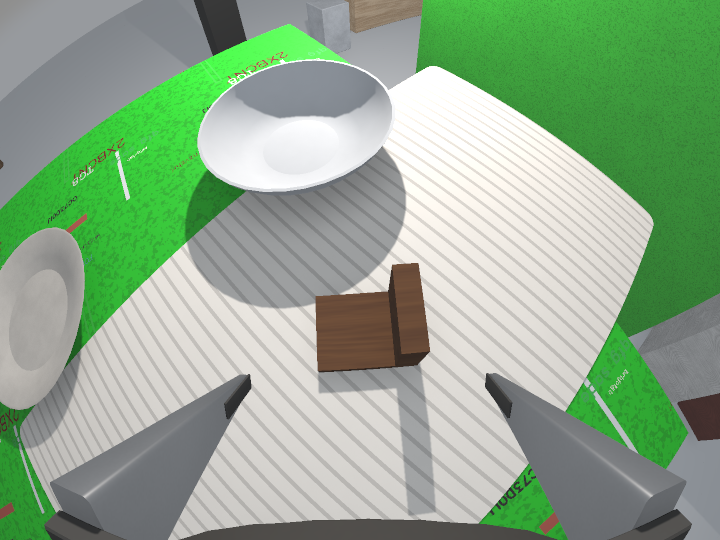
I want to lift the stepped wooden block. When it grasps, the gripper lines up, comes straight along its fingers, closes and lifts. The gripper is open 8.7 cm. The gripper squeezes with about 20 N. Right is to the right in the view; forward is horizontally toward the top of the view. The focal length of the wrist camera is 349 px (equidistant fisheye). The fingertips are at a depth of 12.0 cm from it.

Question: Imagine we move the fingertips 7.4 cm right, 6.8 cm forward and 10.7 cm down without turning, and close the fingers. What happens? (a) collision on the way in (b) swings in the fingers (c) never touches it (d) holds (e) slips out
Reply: a

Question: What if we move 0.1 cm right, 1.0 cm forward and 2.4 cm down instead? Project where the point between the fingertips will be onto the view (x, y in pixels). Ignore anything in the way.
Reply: [369, 367]

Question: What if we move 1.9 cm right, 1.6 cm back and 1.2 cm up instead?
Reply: [426, 429]

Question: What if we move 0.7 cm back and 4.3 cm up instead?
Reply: [368, 400]

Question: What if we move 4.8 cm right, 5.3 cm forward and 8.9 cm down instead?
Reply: [441, 313]
